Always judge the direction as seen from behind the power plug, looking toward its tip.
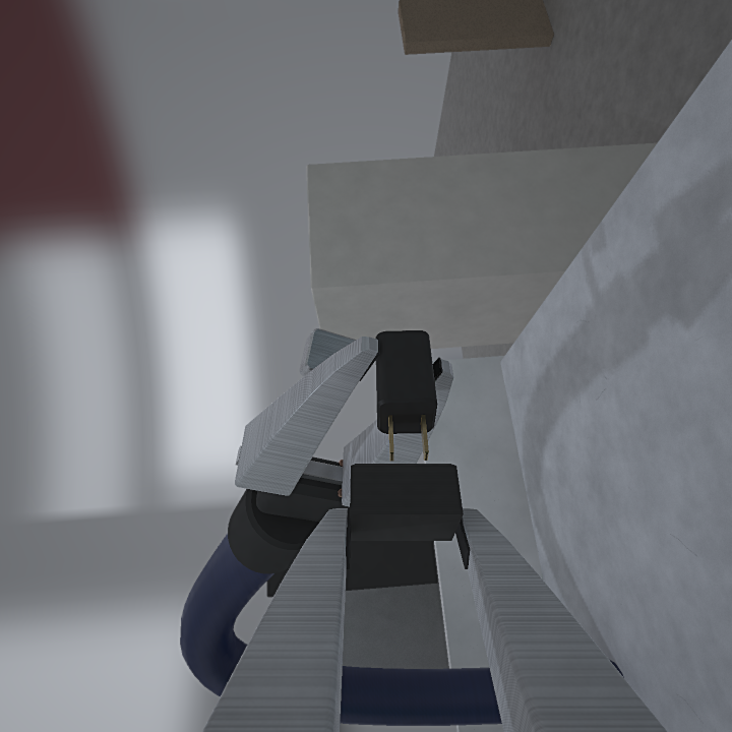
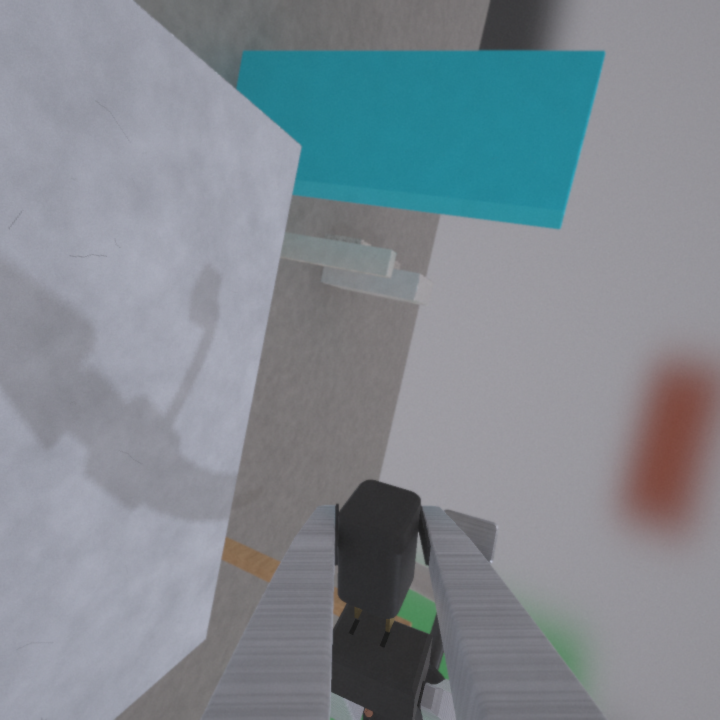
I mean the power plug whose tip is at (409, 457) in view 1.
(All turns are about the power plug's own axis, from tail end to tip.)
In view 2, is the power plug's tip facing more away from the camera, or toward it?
away

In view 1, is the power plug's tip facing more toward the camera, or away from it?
toward

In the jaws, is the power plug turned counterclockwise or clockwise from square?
clockwise
